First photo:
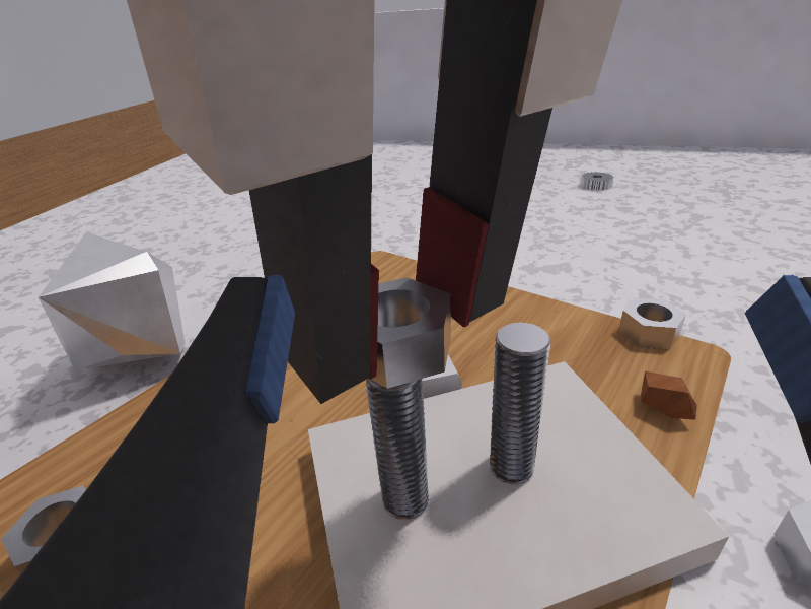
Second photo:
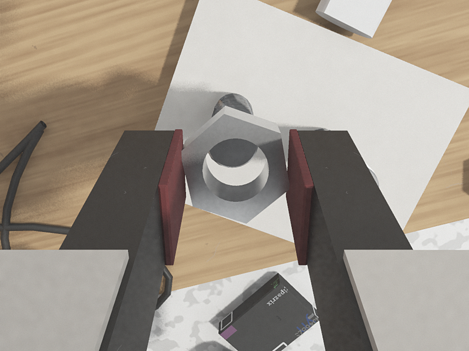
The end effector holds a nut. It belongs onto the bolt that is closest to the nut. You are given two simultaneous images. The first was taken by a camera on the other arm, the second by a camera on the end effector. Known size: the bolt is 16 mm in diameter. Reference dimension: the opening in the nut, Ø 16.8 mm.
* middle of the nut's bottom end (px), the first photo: (399, 350)
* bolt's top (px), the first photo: (392, 368)
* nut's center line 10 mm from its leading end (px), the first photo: (396, 319)
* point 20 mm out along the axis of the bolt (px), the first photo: (386, 307)
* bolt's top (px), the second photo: (232, 143)
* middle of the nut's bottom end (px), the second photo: (235, 157)
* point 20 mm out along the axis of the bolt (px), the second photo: (231, 160)
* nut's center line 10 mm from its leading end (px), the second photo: (235, 166)
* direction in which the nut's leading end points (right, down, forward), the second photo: [0.00, -0.30, 0.95]
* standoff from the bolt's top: 7 mm
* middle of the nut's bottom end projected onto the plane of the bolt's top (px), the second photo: (235, 151)
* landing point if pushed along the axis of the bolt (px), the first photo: (401, 371)

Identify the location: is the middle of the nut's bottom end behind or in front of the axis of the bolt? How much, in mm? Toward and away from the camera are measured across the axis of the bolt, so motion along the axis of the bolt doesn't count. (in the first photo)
1 mm in front

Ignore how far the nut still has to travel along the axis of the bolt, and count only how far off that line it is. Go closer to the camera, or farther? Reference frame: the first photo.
Farther.

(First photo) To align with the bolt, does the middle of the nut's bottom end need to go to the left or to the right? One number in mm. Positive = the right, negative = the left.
-2

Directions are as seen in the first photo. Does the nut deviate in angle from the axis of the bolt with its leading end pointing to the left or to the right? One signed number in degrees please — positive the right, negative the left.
0
